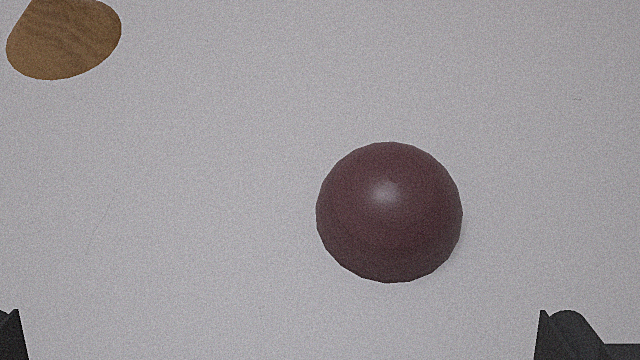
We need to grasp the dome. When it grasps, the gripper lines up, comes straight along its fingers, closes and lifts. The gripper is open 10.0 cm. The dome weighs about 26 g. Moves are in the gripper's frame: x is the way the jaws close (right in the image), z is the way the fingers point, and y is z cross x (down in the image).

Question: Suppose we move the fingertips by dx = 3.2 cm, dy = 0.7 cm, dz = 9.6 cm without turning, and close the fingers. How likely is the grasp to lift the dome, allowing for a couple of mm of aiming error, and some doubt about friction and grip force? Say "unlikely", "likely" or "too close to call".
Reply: likely

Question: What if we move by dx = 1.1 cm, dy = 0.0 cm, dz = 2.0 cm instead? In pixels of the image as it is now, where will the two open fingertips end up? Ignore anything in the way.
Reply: (116, 285) and (553, 286)

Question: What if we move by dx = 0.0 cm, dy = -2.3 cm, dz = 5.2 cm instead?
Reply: (108, 150) and (478, 149)

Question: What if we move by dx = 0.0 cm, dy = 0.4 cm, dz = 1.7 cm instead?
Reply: (66, 307) and (507, 308)

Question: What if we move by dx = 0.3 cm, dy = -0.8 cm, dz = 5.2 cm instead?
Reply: (127, 203) and (485, 202)

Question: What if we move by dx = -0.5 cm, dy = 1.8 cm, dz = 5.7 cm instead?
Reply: (115, 275) and (444, 275)
